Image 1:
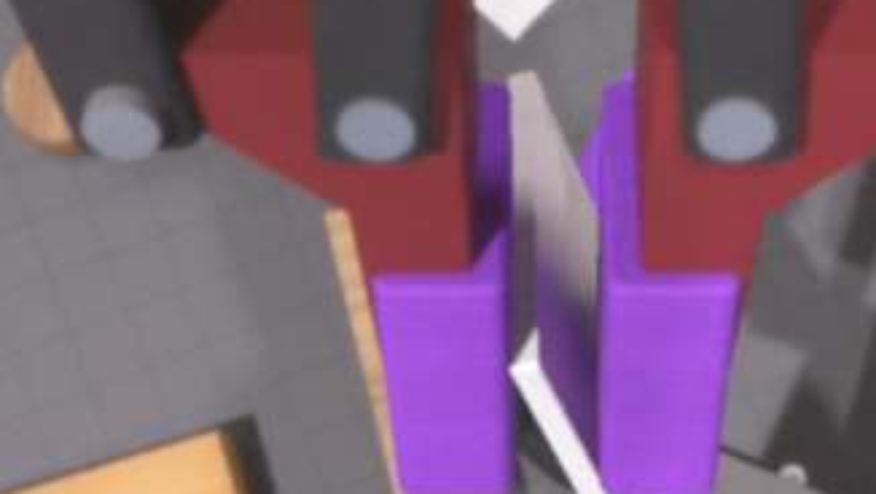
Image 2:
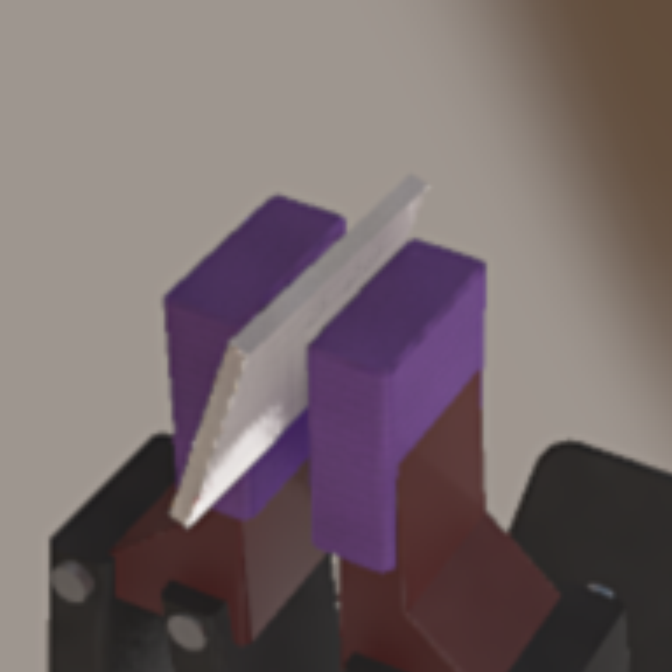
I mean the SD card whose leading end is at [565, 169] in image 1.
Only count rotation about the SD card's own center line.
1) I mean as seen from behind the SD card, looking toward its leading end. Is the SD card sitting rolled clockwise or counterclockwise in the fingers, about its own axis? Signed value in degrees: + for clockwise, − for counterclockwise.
-18
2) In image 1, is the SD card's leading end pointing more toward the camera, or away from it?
Away
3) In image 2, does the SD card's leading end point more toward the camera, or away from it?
Toward
